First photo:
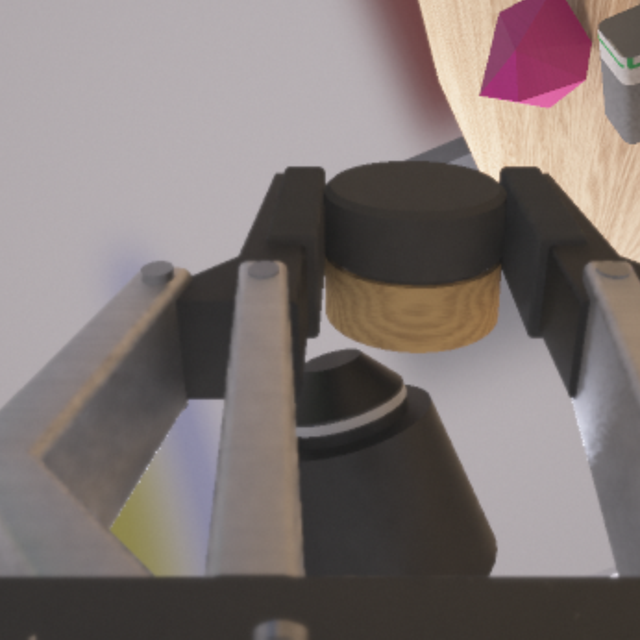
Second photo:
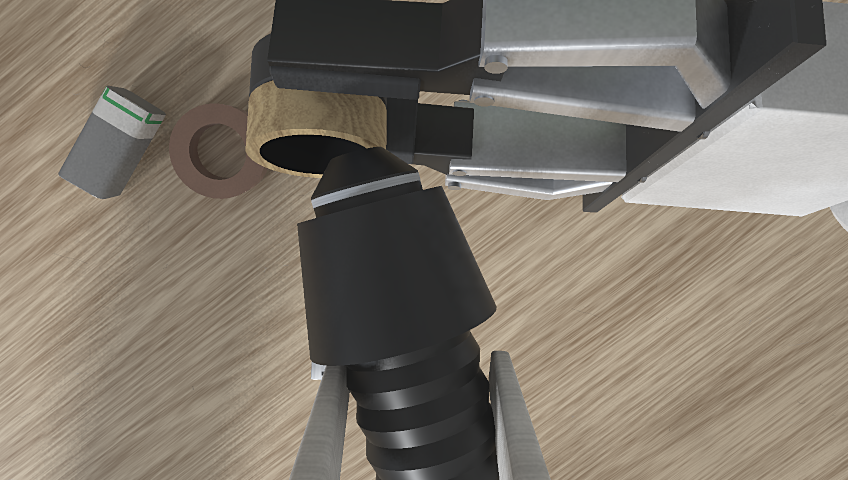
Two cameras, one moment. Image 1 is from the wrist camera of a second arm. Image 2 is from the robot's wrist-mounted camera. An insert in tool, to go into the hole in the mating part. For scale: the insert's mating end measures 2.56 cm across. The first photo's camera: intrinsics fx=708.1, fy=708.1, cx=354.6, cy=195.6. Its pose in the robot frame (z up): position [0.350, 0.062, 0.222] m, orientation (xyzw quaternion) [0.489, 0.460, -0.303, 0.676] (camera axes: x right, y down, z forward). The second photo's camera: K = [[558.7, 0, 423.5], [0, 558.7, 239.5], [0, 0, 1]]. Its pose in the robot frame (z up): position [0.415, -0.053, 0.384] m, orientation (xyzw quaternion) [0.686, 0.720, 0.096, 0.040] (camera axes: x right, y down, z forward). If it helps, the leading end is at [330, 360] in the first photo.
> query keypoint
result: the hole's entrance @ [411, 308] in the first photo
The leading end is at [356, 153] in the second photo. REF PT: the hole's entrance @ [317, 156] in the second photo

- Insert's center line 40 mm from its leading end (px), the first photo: [382, 552]
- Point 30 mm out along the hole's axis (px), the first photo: [407, 429]
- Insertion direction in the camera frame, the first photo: [0.00, -0.95, -0.31]
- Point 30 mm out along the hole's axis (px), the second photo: [313, 269]
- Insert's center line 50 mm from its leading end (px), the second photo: [411, 358]
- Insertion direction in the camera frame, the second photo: [0.00, -0.98, 0.21]
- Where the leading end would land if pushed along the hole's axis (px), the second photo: [357, 131]
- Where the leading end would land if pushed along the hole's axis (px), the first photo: [330, 335]
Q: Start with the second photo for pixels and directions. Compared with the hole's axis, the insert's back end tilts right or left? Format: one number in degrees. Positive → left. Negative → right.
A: -17
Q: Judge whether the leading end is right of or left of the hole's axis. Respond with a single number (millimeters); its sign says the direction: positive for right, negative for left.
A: 9.5
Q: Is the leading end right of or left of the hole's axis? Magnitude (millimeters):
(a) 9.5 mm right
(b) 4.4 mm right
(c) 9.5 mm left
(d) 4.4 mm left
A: a
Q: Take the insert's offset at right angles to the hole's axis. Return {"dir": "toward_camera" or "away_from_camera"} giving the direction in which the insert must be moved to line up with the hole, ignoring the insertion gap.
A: {"dir": "away_from_camera"}
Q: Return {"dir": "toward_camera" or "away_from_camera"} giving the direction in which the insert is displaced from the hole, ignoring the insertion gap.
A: {"dir": "toward_camera"}
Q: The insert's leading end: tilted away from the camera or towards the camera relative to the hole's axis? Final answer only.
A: Towards
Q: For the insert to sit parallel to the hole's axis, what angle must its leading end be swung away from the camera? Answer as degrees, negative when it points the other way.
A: 14
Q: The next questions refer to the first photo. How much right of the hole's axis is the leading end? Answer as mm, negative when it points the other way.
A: -16.3
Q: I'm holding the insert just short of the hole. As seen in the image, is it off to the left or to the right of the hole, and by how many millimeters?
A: To the left, 16.3 mm
